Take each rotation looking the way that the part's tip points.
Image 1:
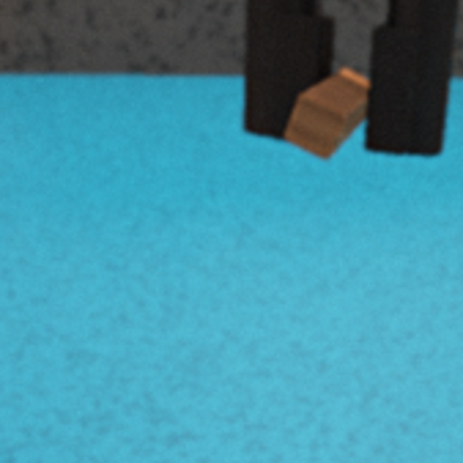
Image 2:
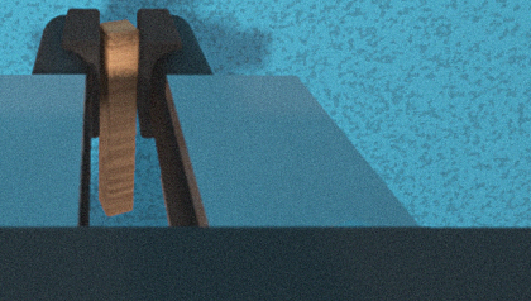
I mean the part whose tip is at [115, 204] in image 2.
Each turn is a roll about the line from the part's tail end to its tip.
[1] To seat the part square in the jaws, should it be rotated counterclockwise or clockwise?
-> clockwise
